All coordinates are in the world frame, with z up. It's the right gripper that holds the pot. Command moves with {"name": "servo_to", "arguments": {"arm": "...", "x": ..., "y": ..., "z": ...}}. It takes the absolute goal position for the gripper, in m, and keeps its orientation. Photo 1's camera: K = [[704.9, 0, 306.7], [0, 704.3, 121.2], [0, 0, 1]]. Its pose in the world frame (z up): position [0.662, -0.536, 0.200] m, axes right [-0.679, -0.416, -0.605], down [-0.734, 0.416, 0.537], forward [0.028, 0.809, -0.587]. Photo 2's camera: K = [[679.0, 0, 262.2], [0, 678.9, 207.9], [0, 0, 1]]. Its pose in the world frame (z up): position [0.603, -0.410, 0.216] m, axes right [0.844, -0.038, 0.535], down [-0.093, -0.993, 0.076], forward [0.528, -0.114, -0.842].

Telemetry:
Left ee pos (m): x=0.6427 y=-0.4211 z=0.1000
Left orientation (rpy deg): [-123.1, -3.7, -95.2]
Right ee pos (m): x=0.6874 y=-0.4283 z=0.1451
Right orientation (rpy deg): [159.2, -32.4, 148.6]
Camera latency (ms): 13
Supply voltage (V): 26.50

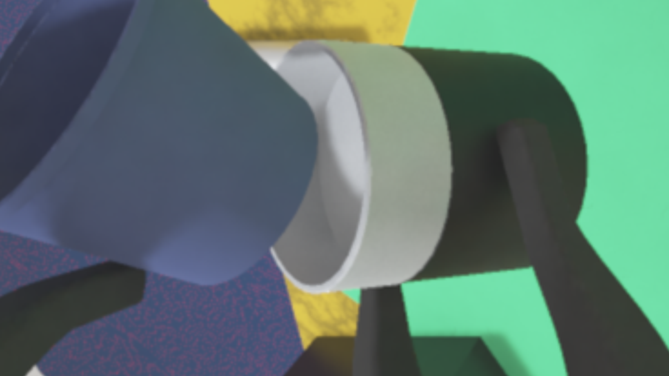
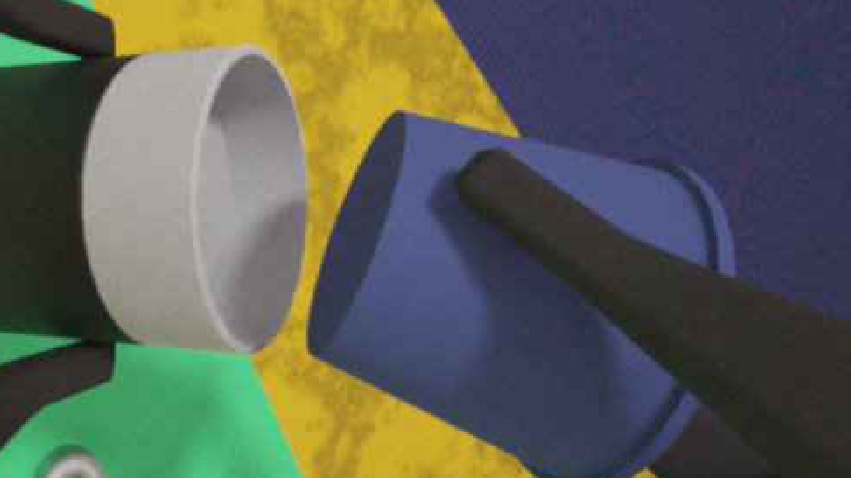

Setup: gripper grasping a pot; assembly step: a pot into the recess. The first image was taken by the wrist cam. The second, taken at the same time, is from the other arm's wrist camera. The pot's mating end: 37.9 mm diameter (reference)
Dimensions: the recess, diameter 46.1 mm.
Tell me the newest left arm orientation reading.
[-123.1, -3.7, -95.2]

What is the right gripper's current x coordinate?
0.6874
